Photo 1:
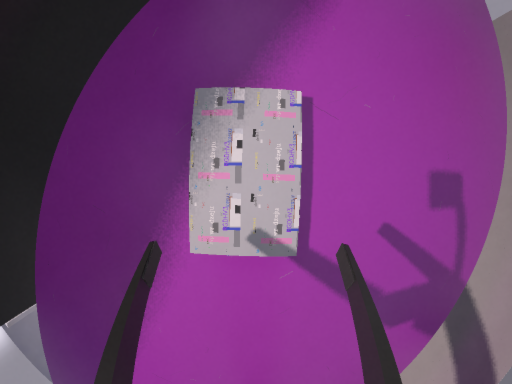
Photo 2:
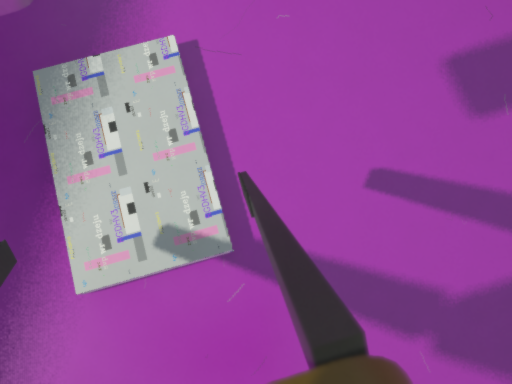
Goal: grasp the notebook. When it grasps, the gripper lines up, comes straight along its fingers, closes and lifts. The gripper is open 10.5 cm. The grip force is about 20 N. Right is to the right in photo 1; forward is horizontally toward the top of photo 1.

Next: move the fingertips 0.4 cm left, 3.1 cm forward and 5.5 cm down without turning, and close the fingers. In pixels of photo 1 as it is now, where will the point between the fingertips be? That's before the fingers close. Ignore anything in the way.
(244, 190)

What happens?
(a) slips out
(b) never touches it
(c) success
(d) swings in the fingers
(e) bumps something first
c
